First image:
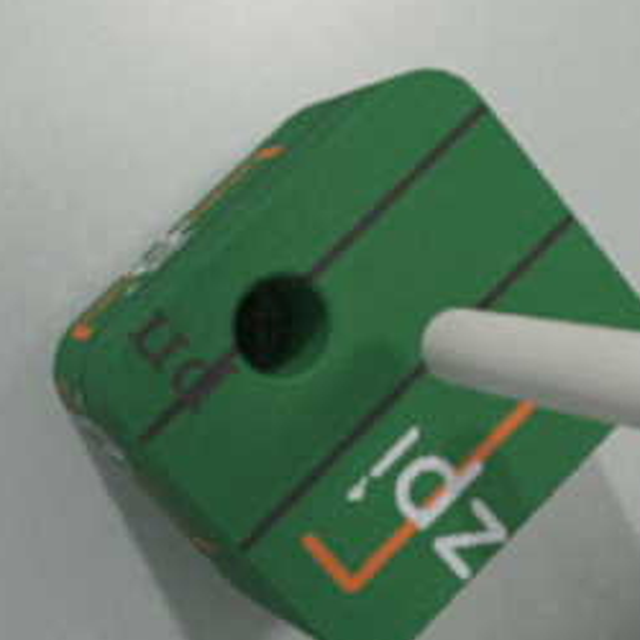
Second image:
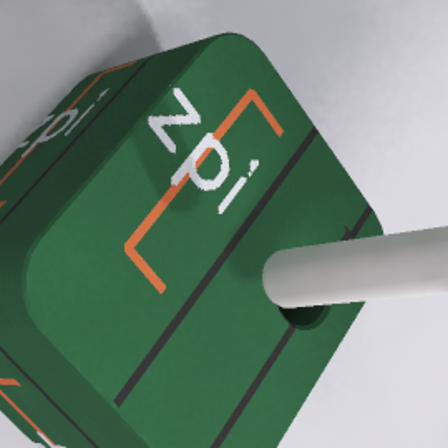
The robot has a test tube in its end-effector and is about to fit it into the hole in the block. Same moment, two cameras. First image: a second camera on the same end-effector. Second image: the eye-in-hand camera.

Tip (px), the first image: (453, 345)
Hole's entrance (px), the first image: (284, 327)
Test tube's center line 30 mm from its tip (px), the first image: (583, 370)
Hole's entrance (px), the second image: (304, 288)
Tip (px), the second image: (281, 279)
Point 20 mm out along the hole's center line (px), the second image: (402, 283)
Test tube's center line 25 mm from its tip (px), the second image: (424, 262)
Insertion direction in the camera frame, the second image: [-0.69, 0.07, 0.72]
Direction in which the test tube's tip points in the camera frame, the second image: [-0.71, 0.12, 0.69]
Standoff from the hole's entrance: 11 mm
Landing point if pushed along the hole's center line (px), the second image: (228, 282)
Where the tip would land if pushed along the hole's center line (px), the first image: (411, 342)

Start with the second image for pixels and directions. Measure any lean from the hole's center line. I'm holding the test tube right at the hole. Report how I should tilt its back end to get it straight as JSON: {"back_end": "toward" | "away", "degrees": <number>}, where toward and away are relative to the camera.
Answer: {"back_end": "toward", "degrees": 2.2}

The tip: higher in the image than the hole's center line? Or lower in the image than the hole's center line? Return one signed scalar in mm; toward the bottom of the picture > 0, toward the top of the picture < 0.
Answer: -2

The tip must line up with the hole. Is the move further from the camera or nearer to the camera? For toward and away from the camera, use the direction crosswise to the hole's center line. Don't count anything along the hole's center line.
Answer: Further

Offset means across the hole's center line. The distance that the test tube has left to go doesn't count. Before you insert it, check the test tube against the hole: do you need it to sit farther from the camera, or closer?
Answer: Farther
